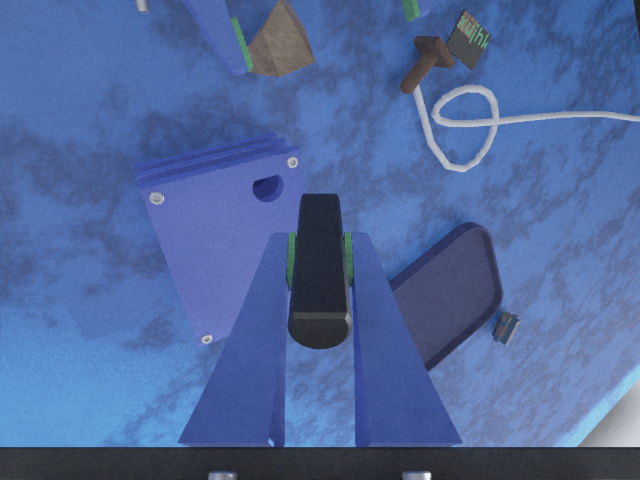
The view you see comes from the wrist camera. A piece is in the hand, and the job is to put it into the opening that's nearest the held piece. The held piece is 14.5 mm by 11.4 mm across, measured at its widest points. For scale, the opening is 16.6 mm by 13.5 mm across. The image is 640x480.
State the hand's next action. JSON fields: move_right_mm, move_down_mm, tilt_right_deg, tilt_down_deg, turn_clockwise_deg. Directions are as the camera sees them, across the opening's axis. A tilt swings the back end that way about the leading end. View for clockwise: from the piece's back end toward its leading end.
{"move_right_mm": 1.1, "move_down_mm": 15.1, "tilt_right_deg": 27, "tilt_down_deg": -2, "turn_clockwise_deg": -5}
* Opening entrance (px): x=268, y=187
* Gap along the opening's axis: 6.0 cm
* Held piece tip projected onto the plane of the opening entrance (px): x=264, y=158
